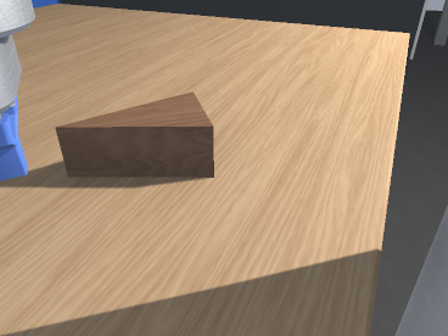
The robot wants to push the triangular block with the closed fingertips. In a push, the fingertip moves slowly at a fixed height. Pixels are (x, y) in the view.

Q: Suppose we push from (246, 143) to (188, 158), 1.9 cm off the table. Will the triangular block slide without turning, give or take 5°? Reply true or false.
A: false
